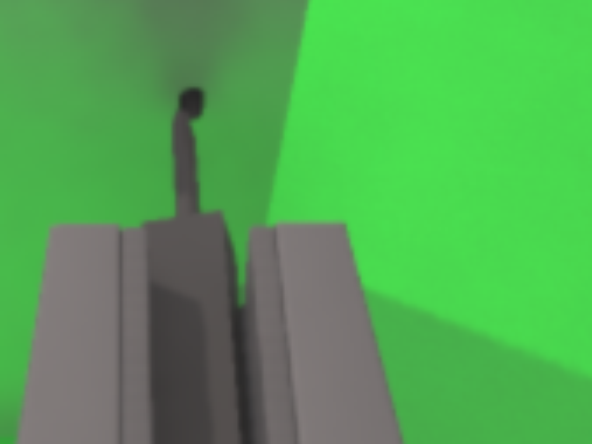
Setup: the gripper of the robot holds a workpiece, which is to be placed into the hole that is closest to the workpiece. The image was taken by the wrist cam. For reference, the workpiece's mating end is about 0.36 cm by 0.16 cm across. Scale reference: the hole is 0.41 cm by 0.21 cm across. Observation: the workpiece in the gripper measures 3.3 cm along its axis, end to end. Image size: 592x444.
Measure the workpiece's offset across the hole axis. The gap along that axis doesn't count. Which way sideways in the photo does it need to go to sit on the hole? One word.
right

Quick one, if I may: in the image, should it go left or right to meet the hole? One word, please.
right

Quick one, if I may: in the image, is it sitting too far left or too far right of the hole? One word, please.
left

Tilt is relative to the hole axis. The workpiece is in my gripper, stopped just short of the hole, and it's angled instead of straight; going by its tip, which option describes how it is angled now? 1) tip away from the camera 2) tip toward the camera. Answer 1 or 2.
2

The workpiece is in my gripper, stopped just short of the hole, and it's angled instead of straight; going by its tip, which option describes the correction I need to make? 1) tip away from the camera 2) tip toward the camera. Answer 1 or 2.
1

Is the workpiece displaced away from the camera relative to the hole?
Yes
